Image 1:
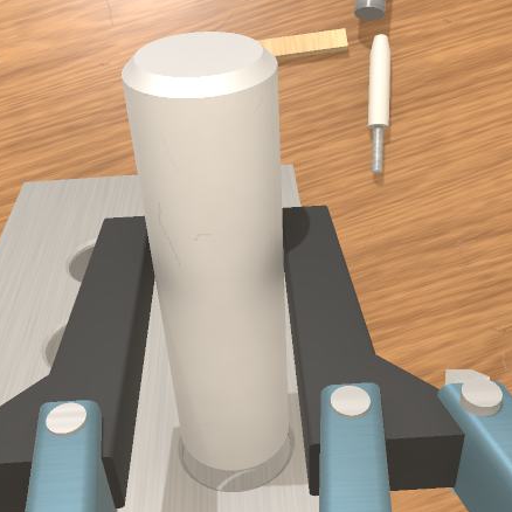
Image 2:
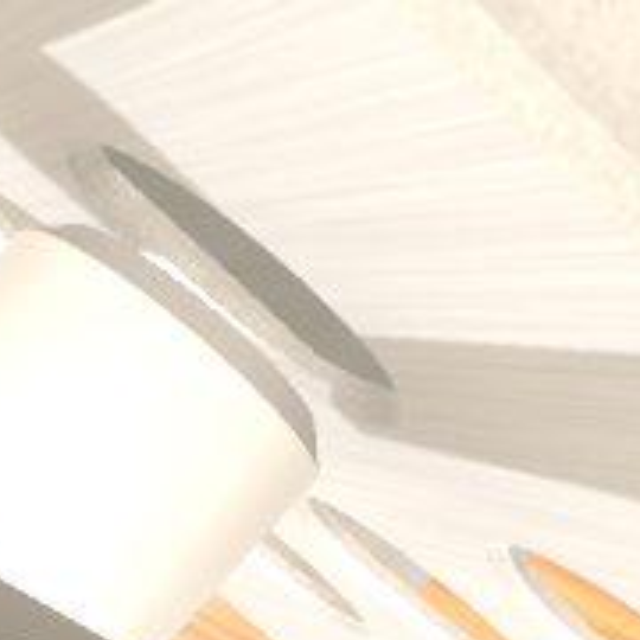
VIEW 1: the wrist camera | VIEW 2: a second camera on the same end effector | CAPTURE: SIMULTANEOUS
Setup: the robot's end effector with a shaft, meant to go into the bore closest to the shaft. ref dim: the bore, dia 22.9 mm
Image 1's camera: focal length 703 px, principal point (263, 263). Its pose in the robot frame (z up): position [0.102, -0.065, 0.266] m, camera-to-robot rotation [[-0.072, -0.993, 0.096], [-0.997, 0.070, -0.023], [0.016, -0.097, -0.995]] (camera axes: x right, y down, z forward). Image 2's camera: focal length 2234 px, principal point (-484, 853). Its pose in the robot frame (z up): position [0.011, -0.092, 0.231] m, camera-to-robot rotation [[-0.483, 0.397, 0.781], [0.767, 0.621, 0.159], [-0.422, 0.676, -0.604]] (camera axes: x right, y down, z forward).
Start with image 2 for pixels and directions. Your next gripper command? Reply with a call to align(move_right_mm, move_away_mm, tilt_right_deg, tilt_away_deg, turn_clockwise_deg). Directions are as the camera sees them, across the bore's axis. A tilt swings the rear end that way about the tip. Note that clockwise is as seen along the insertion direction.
align(0.1, 0.0, 0, 0, 0)
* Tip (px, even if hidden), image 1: (235, 432)
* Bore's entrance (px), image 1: (236, 442)
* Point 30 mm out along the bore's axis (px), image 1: (225, 337)
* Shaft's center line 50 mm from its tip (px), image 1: (216, 233)
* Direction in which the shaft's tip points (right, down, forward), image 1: [0.04, 0.81, 0.59]
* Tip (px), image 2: (189, 329)
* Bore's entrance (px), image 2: (230, 285)
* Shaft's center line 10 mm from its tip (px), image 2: (70, 464)
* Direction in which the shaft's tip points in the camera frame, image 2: [0.64, -0.75, -0.18]
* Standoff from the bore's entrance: 3.3 mm
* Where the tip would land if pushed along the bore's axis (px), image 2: (229, 284)
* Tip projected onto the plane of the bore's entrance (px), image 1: (236, 442)
